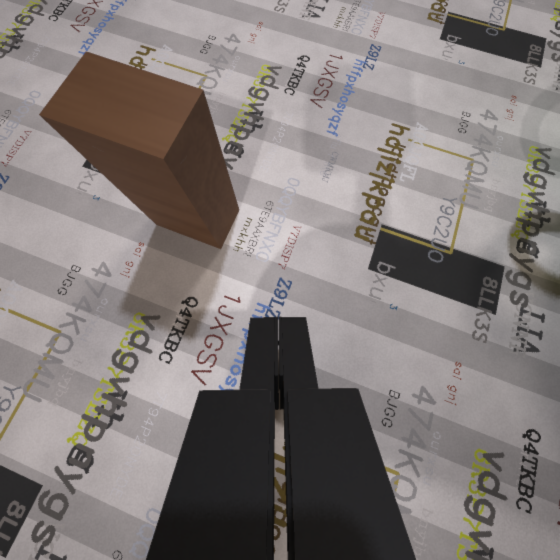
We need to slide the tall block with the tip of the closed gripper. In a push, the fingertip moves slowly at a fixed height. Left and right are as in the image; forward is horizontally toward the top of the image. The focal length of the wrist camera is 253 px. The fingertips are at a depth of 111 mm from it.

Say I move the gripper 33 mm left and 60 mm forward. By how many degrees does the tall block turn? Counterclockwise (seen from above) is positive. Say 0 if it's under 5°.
26

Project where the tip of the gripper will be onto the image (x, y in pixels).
[211, 208]

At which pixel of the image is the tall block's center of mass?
[172, 178]

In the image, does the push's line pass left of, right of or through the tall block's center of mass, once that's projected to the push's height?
Right of it

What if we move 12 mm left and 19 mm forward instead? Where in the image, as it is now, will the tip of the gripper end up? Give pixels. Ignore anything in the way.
[251, 290]

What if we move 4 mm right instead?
[287, 332]

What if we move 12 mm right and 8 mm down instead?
[302, 332]

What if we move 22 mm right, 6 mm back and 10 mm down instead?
[325, 346]

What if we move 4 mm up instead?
[278, 332]
